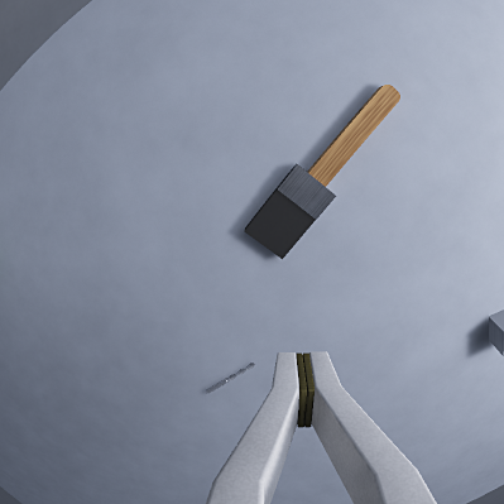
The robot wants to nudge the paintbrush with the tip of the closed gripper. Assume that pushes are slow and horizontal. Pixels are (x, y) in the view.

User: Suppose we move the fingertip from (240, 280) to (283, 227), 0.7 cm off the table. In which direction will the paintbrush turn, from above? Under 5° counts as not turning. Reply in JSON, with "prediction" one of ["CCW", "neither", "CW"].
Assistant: {"prediction": "neither"}
